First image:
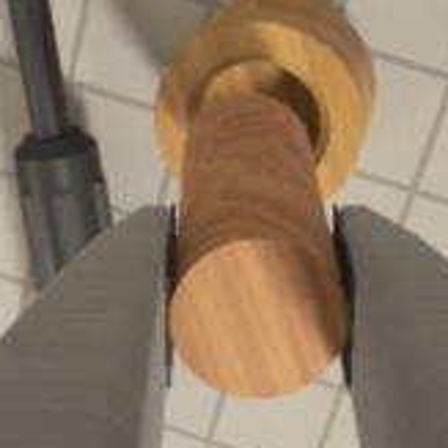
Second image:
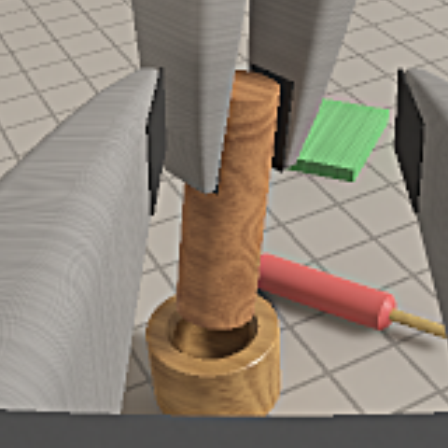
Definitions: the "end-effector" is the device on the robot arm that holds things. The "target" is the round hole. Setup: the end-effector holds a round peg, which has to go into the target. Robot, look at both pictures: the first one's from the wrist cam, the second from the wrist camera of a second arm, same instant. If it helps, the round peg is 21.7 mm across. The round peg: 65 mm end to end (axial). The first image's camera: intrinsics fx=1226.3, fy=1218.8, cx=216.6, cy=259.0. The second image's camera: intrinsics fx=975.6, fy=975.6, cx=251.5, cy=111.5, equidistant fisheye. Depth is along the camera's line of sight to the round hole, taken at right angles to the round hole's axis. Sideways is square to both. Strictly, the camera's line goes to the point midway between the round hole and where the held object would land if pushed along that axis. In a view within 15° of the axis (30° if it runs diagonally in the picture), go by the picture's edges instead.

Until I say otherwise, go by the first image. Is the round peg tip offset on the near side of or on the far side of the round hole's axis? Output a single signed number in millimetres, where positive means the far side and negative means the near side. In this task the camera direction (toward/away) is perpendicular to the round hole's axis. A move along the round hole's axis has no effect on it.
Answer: 2.1

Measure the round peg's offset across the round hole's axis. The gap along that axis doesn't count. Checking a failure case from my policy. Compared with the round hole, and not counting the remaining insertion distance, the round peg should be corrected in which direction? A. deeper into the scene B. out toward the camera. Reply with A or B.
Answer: B

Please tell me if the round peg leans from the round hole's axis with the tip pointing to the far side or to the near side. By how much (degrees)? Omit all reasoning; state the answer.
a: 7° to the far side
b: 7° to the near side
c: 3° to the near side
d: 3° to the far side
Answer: a

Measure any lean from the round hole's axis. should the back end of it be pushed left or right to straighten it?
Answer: left

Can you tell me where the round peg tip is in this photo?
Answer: [246, 155]

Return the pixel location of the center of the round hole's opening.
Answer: [257, 125]

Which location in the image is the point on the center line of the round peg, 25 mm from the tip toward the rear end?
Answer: [250, 206]

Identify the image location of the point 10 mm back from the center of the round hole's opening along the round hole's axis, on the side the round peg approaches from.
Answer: [246, 143]

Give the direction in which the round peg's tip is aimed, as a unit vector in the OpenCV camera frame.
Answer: [0.00, -0.39, 0.92]

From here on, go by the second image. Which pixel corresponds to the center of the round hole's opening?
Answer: [212, 327]

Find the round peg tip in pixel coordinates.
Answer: [215, 306]

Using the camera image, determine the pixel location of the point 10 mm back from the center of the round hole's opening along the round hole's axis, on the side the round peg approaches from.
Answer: [209, 300]

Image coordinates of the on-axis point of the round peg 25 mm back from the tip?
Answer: [222, 227]

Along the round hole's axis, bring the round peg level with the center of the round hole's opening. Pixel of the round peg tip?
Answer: [217, 331]

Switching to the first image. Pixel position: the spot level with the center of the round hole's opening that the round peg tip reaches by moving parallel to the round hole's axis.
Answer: [256, 138]

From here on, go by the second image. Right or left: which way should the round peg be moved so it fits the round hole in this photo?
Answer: left

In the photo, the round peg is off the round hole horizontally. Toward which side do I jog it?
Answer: The left side
